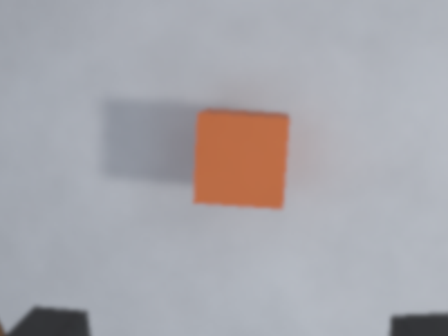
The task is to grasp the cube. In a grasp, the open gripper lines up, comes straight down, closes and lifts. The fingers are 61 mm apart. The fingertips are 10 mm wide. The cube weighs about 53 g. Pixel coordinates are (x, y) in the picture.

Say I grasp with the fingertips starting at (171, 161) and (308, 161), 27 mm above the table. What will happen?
It's held firmly, and lifts cleanly.
